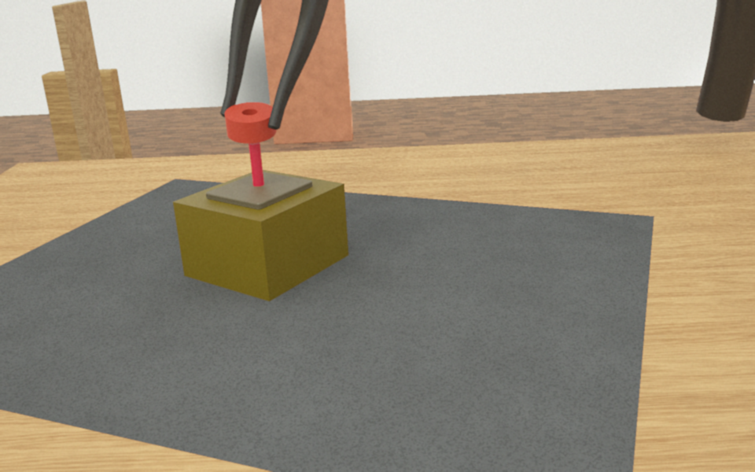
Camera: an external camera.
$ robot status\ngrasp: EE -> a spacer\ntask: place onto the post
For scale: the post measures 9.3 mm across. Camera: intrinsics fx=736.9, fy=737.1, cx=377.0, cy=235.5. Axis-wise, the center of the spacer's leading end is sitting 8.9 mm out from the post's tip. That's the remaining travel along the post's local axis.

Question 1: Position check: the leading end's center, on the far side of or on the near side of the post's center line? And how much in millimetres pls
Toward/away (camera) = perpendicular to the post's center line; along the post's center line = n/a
Unclear from this view: probably between 6.0 mm to the near side and 8.0 mm to the far side. I'd look again from closer, or from another side.
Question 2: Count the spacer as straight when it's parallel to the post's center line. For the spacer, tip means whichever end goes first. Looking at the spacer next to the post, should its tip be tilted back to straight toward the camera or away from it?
Its tip should be tilted back toward the camera.
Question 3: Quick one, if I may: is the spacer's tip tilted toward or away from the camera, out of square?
Away
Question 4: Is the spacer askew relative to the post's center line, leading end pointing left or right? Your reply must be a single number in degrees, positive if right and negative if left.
0
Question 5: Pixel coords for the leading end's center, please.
(251, 132)
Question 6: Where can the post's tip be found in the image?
(254, 143)
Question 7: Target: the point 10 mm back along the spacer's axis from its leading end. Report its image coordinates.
(250, 121)
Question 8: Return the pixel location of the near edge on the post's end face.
(254, 144)
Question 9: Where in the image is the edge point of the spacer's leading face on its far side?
(250, 122)
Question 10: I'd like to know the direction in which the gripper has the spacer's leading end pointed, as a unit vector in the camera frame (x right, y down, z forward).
[0.00, 0.83, 0.56]
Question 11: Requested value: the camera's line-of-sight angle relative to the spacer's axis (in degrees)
65°
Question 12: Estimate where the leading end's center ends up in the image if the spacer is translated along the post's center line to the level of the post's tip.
(253, 143)
